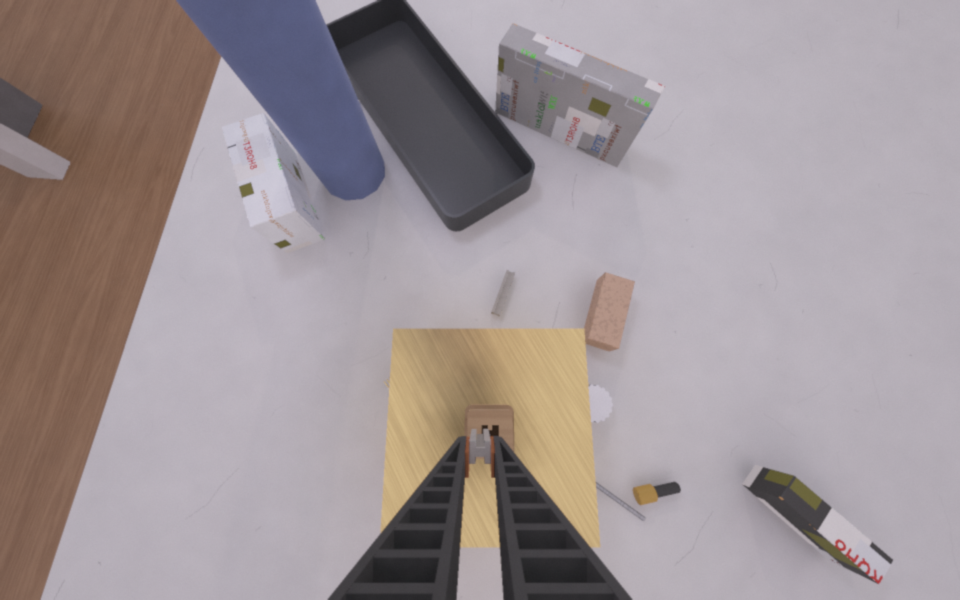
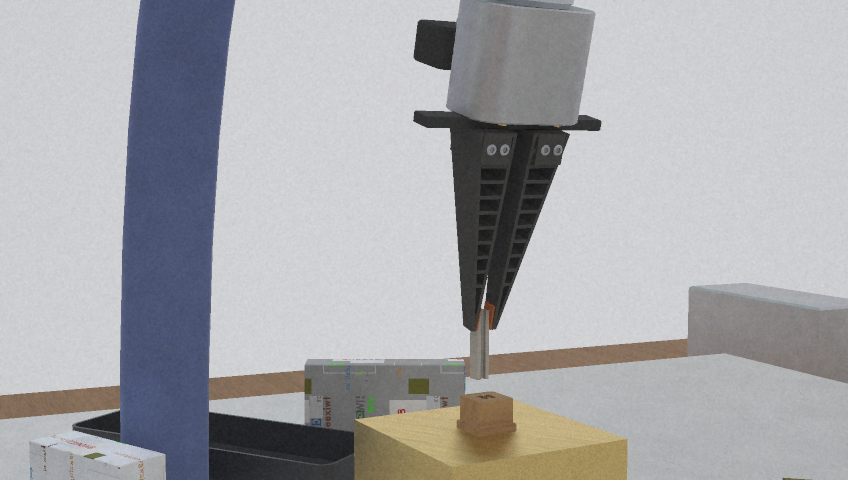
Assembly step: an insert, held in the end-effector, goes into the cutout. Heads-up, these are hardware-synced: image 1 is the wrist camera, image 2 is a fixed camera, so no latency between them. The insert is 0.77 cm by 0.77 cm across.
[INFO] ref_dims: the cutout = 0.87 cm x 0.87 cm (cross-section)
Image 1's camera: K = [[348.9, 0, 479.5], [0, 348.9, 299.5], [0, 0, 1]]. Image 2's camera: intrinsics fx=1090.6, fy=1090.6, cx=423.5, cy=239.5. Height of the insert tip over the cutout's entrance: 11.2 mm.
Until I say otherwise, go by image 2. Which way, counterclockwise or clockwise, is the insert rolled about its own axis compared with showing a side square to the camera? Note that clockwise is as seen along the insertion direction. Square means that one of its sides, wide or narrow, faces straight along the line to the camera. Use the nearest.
Counterclockwise
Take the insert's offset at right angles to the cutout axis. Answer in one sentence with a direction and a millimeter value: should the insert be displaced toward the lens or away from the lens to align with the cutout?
It should be displaced 3 mm away from the lens.
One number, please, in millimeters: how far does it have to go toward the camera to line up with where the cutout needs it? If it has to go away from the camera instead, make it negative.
-3 mm
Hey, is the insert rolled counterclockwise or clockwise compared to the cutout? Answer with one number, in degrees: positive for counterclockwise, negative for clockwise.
0
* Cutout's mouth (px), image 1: (490, 434)
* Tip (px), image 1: (480, 437)
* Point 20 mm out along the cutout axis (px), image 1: (491, 439)
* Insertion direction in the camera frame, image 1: [0.00, 0.25, 0.97]
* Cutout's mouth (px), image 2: (486, 396)
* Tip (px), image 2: (479, 378)
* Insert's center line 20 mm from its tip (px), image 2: (479, 343)
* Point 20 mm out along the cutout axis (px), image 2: (486, 362)
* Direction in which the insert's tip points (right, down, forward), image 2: [0.00, 1.00, 0.08]
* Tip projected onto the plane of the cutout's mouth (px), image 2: (479, 397)
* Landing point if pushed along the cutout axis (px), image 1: (480, 434)
